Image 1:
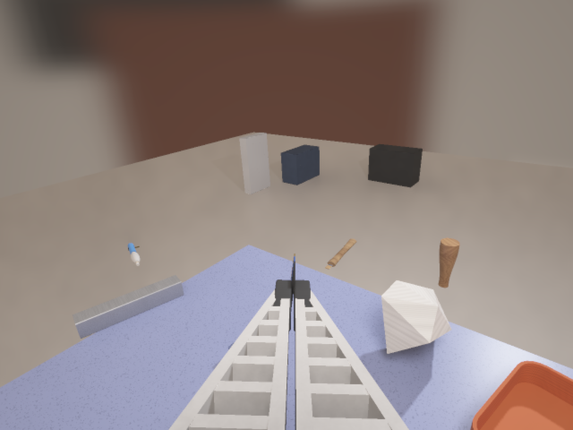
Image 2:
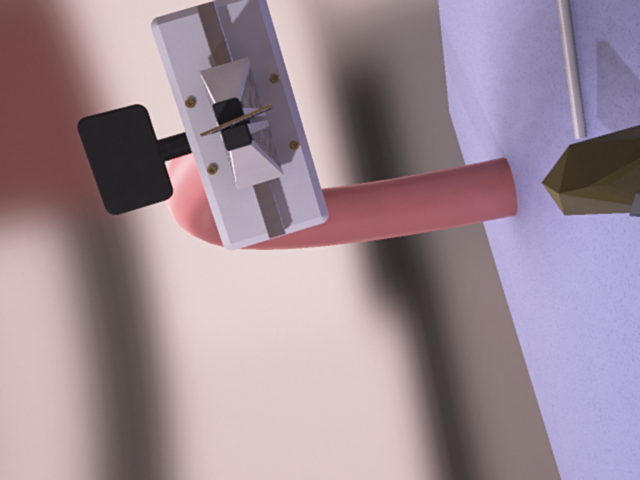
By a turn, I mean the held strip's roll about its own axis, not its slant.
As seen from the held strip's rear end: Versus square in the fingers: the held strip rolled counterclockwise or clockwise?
clockwise
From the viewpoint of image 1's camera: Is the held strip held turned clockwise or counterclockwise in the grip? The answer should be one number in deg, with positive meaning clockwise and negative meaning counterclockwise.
+6
